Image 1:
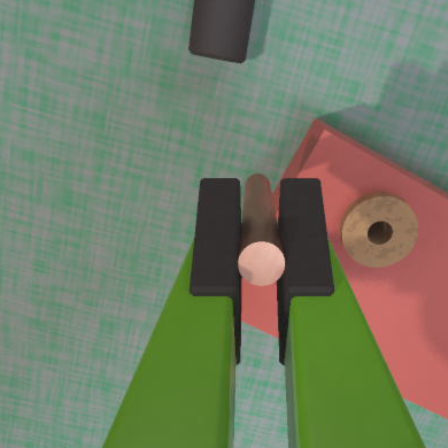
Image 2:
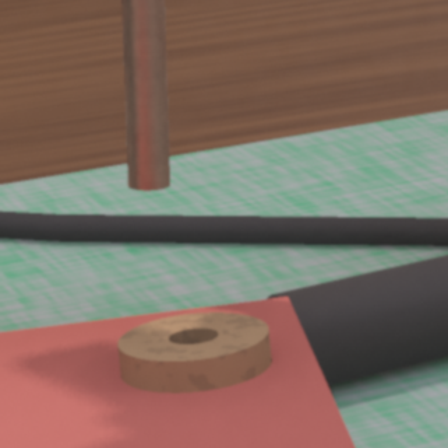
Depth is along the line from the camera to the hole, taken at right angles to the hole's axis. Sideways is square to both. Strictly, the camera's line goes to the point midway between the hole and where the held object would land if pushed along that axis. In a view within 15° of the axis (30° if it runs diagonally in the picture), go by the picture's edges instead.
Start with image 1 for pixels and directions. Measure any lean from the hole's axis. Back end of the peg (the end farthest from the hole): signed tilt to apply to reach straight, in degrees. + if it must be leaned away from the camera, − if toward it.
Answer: 3°
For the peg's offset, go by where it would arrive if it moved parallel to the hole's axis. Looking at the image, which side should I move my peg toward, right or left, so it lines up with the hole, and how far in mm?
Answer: Right, 23.9 mm
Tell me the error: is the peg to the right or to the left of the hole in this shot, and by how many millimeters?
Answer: To the left, 23.9 millimeters
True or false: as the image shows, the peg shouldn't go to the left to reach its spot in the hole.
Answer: True
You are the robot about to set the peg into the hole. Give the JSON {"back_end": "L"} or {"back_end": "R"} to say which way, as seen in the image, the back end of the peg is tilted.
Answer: {"back_end": "R"}
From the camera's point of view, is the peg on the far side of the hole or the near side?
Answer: The near side
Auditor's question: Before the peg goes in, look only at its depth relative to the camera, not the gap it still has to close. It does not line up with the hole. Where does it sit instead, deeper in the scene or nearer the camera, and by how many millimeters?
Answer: Nearer the camera, 26.0 mm
